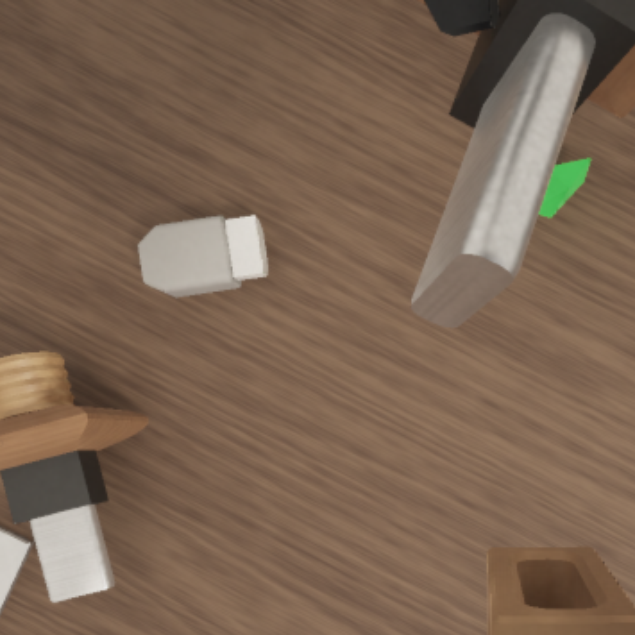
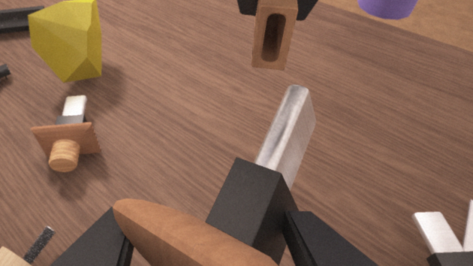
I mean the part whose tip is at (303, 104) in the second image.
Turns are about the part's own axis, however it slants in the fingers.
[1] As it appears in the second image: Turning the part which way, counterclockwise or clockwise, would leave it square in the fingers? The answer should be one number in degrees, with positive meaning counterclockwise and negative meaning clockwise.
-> -27

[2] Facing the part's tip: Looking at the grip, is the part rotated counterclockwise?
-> No
